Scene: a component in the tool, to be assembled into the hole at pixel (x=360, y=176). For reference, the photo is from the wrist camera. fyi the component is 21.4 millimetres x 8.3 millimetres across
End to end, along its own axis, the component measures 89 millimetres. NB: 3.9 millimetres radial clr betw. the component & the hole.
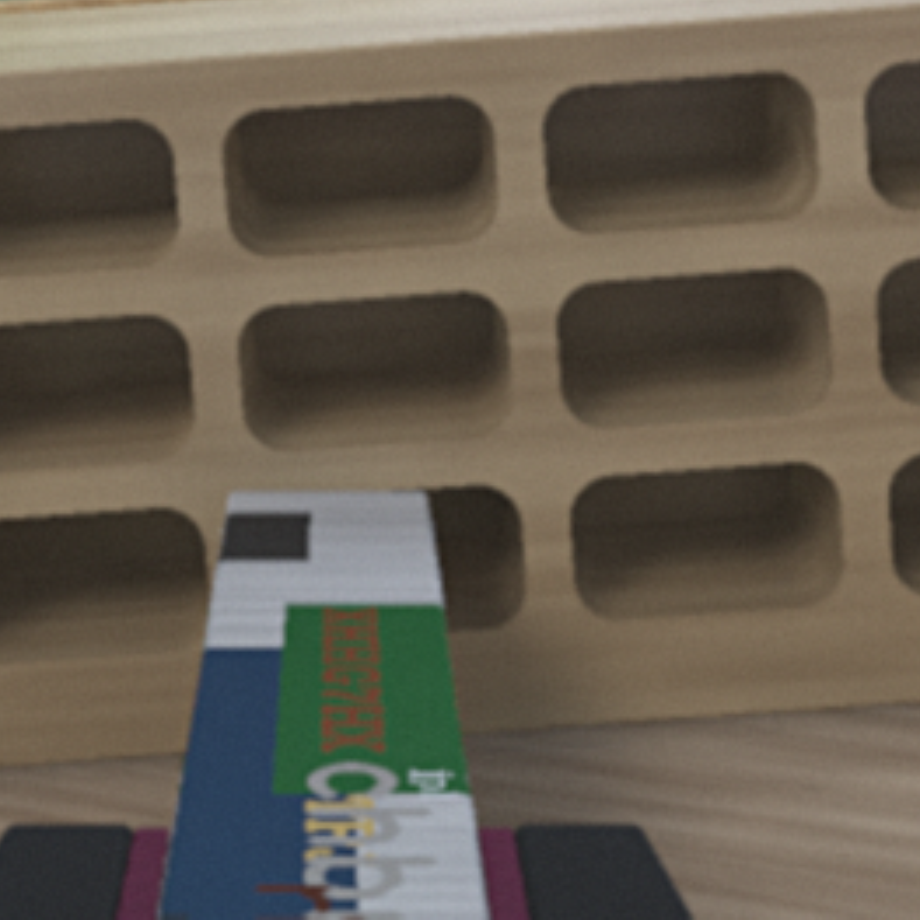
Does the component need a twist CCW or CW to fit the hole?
It needs a 4° twist CCW.
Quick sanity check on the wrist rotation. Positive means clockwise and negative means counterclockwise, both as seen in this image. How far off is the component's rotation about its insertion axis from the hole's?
4°
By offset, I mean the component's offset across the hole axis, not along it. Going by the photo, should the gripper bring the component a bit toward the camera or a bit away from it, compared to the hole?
A bit toward the camera, 37.8 mm.
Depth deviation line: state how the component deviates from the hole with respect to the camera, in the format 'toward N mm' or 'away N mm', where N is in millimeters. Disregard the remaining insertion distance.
away 37.8 mm
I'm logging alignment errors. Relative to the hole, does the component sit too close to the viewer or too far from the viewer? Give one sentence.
It sits too far from the viewer.
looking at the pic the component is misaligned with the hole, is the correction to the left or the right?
to the right
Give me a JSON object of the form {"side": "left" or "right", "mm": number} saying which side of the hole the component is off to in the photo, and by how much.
{"side": "left", "mm": 3.1}
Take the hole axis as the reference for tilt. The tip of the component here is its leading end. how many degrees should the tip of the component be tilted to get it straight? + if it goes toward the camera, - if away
+3°
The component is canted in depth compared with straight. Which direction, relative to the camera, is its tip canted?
Away from the camera
